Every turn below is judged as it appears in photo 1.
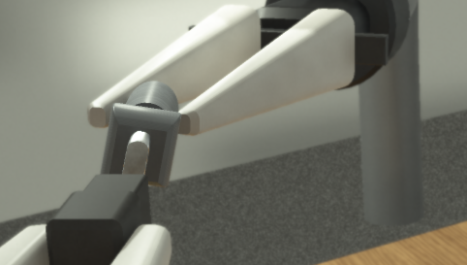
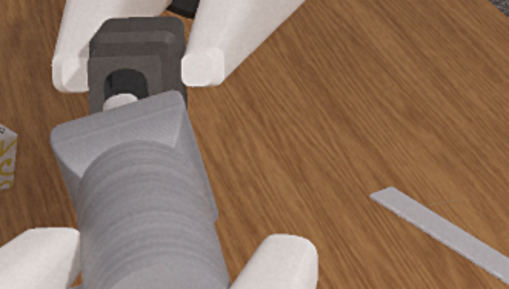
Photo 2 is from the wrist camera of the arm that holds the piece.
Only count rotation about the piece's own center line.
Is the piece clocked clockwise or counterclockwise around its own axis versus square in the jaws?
clockwise
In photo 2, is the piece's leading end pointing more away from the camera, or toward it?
away
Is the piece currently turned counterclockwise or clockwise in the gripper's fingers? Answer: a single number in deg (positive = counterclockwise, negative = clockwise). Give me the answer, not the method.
-11
